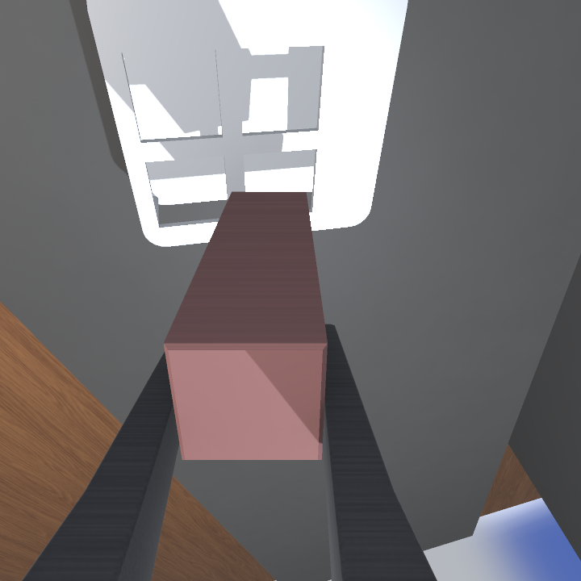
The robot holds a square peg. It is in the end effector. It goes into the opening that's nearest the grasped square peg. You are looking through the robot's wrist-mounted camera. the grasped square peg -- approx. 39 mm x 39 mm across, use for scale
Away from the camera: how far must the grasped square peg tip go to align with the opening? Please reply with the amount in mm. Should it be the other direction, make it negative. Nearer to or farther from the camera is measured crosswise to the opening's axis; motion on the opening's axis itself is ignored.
-2.5
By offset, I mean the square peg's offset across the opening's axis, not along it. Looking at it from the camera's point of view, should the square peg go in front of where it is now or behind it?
front
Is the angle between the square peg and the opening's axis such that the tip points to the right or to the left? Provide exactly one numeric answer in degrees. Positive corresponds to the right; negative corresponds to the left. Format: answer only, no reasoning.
+7
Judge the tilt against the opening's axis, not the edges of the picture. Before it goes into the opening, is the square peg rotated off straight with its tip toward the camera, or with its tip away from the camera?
It's rotated with its tip away from the camera.
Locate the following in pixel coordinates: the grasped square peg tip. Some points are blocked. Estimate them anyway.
[269, 226]
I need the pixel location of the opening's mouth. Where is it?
[280, 185]
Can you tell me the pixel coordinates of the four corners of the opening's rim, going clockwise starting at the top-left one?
[243, 154], [317, 149], [312, 212], [246, 218]
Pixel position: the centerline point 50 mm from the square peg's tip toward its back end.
[265, 263]
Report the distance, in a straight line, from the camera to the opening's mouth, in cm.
26.6 cm
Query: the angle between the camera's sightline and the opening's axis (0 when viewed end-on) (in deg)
32°
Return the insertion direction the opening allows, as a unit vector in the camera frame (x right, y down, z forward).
[-0.21, -0.68, 0.70]
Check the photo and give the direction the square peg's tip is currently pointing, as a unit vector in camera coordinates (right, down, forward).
[0.00, -0.46, 0.89]
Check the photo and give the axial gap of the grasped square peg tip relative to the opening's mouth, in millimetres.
31.0 mm
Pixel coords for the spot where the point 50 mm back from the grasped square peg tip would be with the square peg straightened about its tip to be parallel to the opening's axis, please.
[289, 287]
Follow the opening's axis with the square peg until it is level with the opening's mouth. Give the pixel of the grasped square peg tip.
[260, 196]
